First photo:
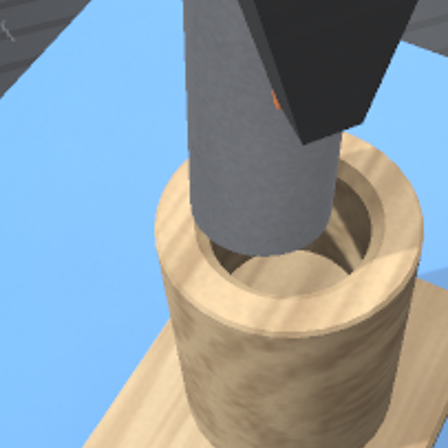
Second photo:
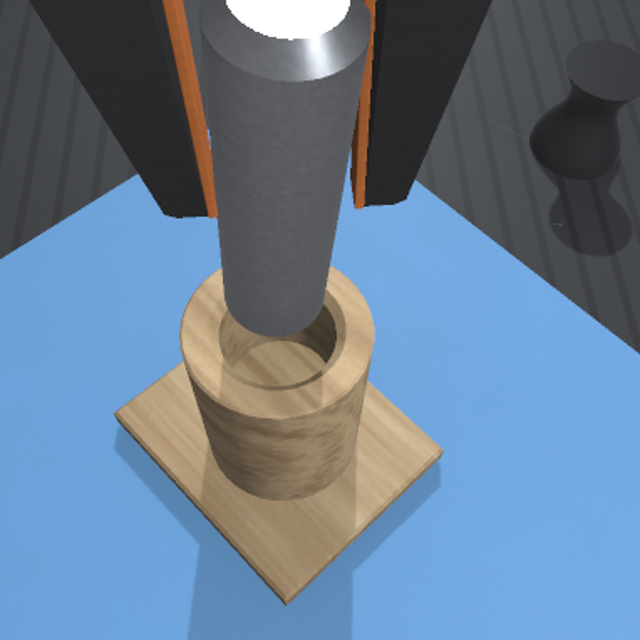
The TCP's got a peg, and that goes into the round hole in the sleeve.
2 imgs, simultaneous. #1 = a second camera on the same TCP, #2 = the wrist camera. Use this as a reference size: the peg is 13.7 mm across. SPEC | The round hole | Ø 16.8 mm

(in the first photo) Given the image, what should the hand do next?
Swing the peg's tail end 3° left and 5° closer to the camera, pivoting on its tip. Shift the peg 2.9 mm right and 1.4 mm farther from the camera. Then slide it straight in.
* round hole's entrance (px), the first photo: [290, 219]
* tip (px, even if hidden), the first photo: [260, 216]
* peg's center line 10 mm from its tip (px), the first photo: [264, 141]
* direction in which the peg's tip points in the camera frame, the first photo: [-0.09, 0.59, 0.80]
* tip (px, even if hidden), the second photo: [274, 299]
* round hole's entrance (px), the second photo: [277, 328]
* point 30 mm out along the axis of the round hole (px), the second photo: [267, 170]
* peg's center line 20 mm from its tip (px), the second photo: [278, 210]
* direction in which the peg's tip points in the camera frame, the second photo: [-0.10, 0.36, 0.93]
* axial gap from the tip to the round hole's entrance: 2.5 mm
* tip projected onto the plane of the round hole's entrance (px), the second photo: [274, 309]
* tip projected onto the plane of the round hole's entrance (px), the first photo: [261, 231]
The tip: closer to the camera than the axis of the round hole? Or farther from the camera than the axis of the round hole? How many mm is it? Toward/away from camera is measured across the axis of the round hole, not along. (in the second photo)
3.2 mm farther
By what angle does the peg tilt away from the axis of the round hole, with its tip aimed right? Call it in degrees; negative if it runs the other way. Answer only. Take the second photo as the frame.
-3
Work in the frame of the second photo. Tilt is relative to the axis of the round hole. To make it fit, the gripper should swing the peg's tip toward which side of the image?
Right
